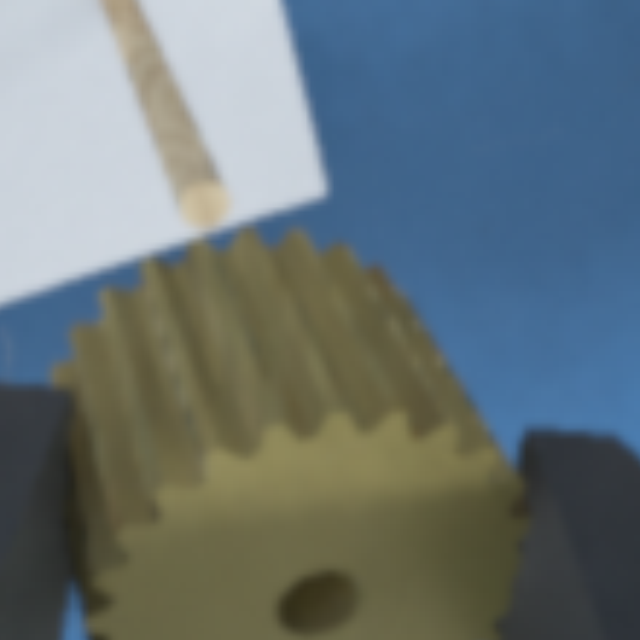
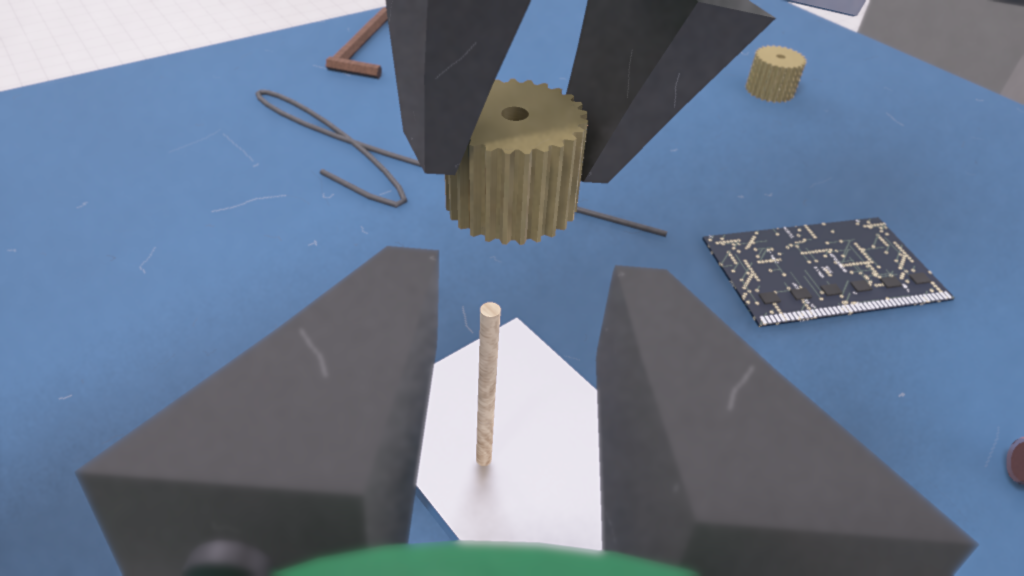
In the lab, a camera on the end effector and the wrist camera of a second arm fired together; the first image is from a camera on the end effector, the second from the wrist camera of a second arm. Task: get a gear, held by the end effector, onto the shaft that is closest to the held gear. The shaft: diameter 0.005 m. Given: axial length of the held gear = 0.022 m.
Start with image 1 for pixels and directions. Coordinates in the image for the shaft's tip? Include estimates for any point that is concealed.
(205,206)

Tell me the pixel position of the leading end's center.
(240,400)

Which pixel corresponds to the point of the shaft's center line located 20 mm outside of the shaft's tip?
(250,315)

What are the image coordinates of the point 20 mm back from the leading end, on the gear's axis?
(312,586)

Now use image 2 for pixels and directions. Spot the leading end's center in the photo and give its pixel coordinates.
(511,202)

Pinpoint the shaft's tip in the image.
(490,309)

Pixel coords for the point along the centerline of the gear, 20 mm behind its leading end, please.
(514,120)

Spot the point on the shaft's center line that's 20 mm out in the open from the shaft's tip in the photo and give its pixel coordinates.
(493,248)

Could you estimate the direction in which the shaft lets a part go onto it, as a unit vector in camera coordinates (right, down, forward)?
[-0.05, 0.72, 0.69]

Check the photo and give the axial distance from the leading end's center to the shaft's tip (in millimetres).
33 mm

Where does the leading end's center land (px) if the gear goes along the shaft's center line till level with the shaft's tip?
(504,307)

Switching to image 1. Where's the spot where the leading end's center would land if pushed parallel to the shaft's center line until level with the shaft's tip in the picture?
(168,203)

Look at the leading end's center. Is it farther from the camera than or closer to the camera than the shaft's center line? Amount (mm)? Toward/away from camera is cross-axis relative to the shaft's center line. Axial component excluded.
Closer, 2 mm

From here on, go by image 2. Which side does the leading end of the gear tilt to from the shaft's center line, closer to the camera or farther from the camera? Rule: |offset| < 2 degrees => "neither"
neither
